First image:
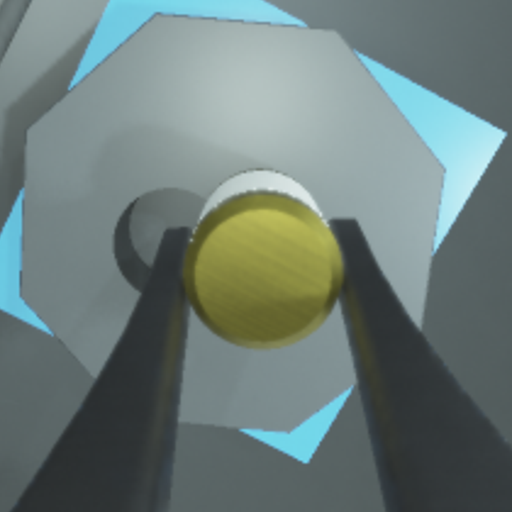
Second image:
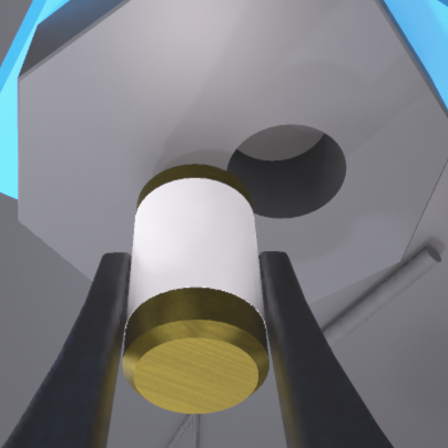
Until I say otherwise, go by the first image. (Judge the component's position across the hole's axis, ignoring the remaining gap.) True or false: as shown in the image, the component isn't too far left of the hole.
True

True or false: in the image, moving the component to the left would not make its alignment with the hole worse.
True

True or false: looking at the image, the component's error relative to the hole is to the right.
True

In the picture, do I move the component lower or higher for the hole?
Move it lower in the picture.

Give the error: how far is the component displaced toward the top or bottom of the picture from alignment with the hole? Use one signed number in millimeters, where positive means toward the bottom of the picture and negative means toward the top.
-5.6 mm
